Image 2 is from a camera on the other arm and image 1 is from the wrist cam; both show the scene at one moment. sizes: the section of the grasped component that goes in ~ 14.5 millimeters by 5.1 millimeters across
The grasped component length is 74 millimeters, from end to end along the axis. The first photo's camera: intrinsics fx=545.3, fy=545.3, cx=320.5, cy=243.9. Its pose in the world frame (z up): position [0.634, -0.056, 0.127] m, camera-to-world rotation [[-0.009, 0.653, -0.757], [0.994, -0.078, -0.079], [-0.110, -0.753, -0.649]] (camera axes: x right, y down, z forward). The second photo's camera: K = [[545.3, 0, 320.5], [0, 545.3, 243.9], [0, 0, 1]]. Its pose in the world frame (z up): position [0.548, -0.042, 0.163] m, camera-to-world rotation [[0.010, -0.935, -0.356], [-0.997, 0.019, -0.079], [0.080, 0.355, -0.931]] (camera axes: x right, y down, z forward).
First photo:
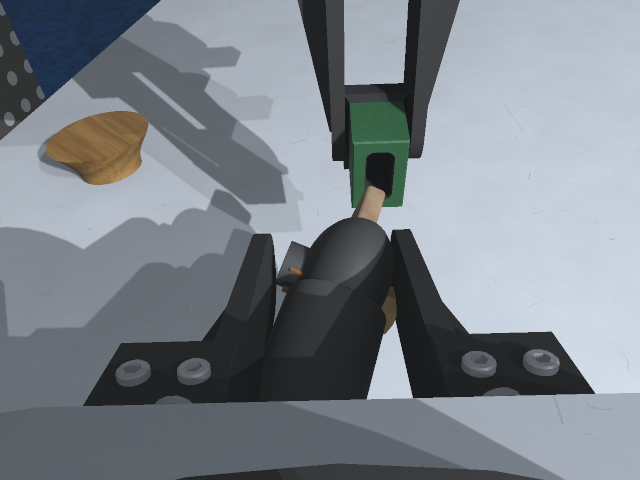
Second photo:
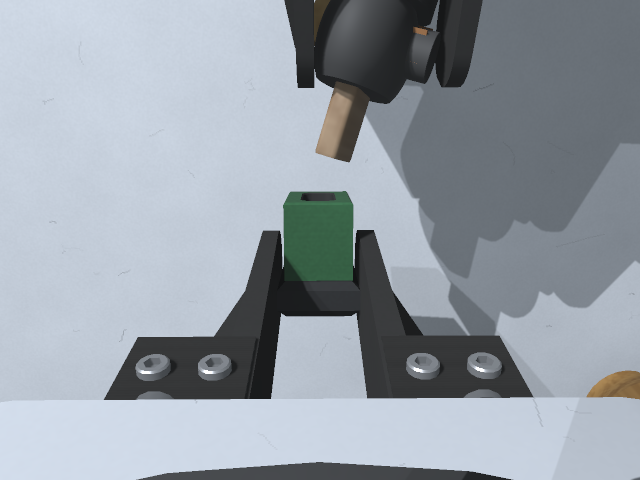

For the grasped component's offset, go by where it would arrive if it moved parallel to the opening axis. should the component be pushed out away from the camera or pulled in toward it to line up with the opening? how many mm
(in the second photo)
pulled in toward the camera, 2 mm
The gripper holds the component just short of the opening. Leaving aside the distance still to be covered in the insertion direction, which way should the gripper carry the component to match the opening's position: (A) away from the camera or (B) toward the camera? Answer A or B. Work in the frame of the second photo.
B
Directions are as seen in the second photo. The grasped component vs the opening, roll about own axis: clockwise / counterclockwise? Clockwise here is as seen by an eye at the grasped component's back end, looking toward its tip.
clockwise
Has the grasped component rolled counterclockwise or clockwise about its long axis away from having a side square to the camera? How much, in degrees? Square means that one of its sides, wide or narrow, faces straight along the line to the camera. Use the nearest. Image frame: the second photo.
clockwise, 15°
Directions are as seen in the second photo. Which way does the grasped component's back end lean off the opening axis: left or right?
right
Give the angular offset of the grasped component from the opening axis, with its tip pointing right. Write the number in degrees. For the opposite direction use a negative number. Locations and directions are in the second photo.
-17
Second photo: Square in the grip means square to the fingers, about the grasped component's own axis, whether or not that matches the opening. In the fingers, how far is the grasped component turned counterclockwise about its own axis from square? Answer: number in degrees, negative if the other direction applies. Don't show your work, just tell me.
-17
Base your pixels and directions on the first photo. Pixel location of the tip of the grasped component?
(368, 205)
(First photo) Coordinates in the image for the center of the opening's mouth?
(379, 177)
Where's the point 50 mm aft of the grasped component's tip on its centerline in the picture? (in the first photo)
(309, 383)
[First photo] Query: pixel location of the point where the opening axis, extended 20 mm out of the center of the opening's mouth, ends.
(385, 235)
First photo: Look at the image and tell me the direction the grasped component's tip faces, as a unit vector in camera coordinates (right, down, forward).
[0.28, -0.75, 0.59]
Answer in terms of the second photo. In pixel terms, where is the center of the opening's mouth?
(318, 196)
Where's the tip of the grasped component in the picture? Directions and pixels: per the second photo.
(333, 157)
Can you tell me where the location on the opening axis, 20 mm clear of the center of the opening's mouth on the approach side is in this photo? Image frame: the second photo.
(317, 103)
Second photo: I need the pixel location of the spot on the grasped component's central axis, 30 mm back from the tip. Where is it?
(374, 21)
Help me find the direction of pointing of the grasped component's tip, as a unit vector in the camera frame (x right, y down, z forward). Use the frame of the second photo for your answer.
[-0.29, 0.94, 0.17]
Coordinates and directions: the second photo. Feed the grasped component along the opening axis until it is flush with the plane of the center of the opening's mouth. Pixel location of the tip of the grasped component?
(333, 195)
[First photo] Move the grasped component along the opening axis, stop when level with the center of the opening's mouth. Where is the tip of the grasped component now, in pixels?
(366, 182)
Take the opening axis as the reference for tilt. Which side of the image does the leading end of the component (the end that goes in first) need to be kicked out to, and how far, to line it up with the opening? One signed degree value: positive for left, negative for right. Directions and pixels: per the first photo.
17°
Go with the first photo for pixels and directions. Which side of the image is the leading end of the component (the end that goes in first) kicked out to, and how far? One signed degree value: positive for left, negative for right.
-17°
